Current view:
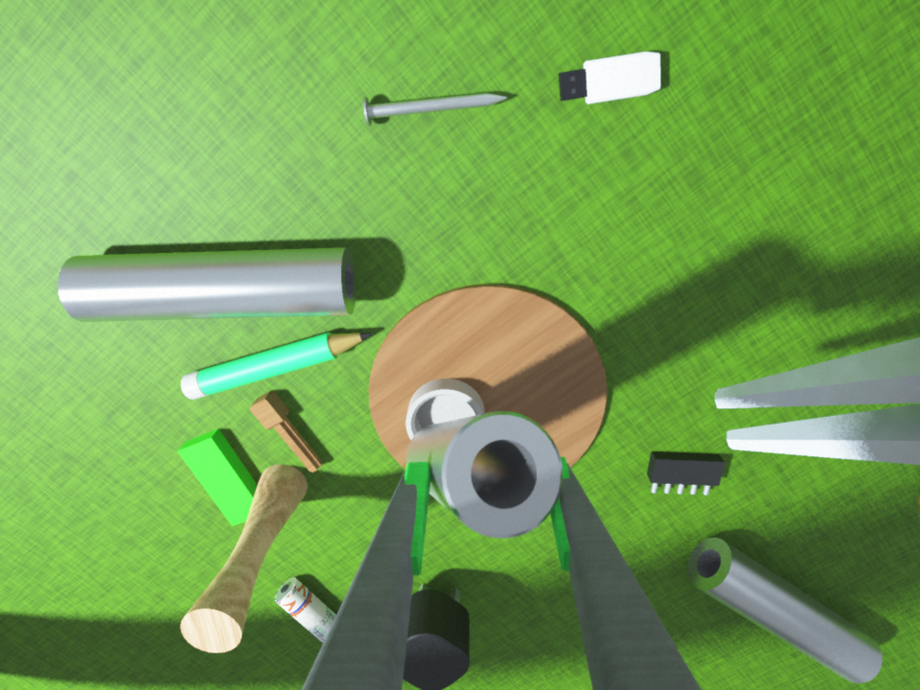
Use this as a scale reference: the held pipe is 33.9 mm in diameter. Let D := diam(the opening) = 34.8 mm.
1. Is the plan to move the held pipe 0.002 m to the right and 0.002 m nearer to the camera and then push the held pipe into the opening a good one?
Not yet. Tilt the held pipe's tail end 8° to the left and 33° further from the camera, pivoting on its leading end. Then make that move, and slide it straight in.
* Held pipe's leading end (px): [439, 457]
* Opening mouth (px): [445, 424]
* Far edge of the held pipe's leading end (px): [439, 491]
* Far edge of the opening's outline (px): [443, 451]
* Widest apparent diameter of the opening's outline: 62 px
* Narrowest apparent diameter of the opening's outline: 54 px
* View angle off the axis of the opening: 31°
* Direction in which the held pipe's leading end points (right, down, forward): [-0.16, 0.16, 0.97]
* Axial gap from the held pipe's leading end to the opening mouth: 0.029 m
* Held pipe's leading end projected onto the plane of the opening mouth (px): [442, 427]
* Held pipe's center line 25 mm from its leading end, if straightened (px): [436, 487]
